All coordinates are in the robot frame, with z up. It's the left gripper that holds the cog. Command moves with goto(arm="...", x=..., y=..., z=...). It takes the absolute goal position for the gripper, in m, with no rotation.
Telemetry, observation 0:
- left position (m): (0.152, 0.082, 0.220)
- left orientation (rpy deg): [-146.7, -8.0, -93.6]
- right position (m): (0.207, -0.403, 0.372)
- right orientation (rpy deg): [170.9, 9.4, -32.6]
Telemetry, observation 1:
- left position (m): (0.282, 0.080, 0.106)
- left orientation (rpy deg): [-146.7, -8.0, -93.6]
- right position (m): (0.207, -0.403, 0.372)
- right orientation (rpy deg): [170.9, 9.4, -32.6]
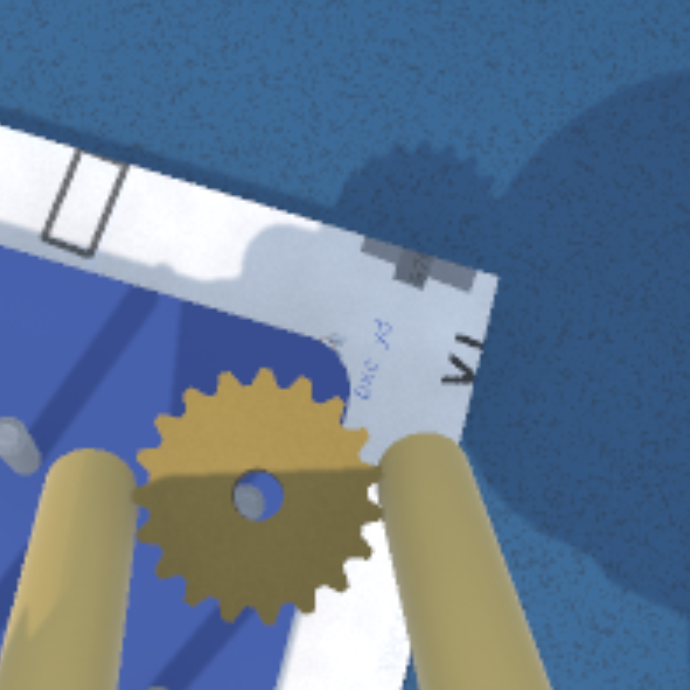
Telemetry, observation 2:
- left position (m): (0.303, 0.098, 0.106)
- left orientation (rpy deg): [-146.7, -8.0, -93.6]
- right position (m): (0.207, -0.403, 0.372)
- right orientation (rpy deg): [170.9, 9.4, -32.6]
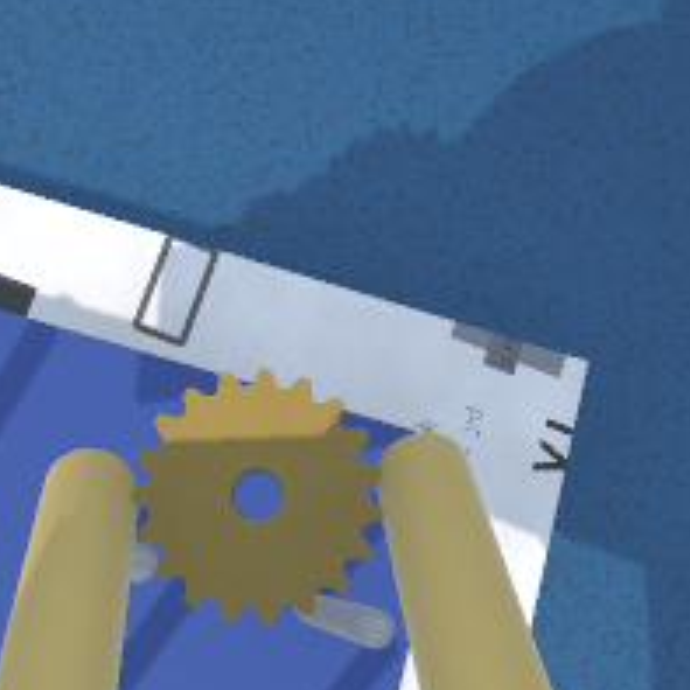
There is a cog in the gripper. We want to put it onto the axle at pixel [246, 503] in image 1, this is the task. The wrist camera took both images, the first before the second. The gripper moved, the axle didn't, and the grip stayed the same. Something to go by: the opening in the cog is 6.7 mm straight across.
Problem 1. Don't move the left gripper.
goto(arm="left", x=0.303, y=0.098, z=0.106)
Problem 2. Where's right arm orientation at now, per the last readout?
[170.9, 9.4, -32.6]
